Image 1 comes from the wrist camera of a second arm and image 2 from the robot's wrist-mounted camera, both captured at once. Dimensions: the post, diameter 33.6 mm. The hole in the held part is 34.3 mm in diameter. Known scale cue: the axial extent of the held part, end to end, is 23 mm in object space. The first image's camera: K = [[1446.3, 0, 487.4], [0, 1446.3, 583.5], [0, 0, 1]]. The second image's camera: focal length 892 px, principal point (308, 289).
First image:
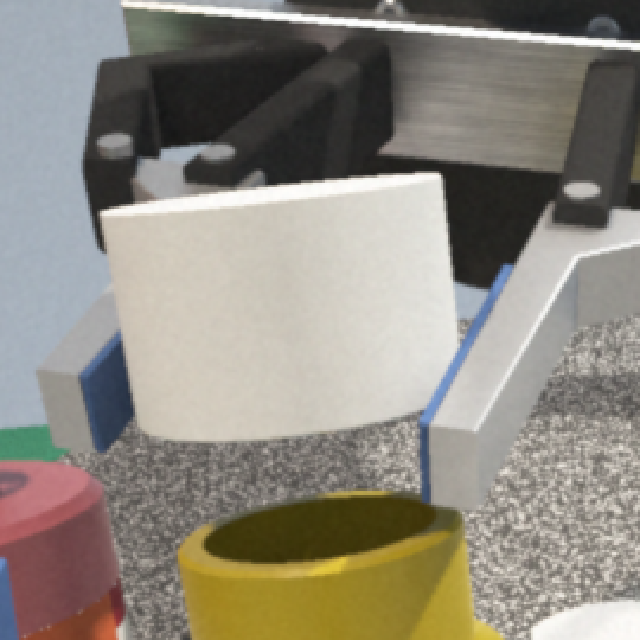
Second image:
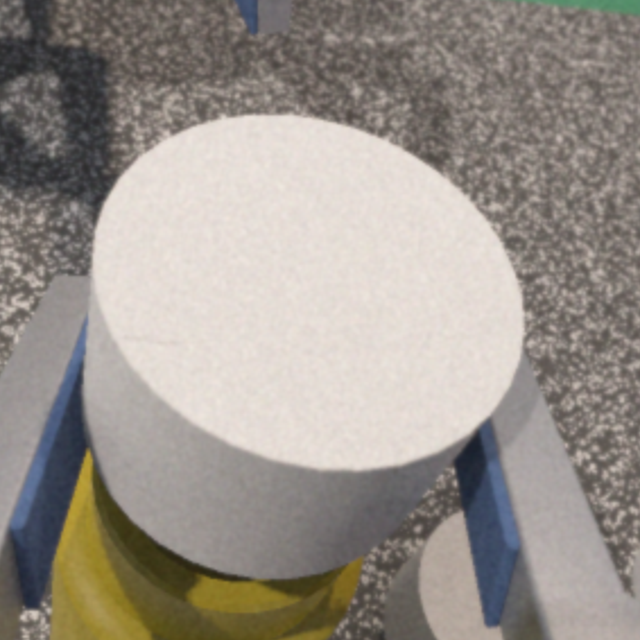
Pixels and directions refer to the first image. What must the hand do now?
It's lined up and straight, so guide it straight on.
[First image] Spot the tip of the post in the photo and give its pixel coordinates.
(320, 527)
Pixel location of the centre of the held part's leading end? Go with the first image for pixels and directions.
(302, 404)
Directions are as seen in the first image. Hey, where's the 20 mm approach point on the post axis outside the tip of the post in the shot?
(296, 357)
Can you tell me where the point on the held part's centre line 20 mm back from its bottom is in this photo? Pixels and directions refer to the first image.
(277, 224)
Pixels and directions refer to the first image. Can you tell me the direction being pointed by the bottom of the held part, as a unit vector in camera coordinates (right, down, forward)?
[0.10, 0.95, 0.31]
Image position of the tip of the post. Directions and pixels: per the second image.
(239, 465)
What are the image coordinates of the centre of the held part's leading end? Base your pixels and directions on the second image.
(263, 404)
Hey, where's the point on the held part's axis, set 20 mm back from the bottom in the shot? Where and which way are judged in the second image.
(308, 290)
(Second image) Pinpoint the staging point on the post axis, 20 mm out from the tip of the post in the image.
(274, 377)
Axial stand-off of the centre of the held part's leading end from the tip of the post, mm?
14.6 mm
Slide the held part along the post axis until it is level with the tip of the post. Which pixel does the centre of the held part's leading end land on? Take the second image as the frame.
(239, 465)
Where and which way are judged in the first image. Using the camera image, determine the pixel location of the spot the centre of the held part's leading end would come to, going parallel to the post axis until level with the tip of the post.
(320, 527)
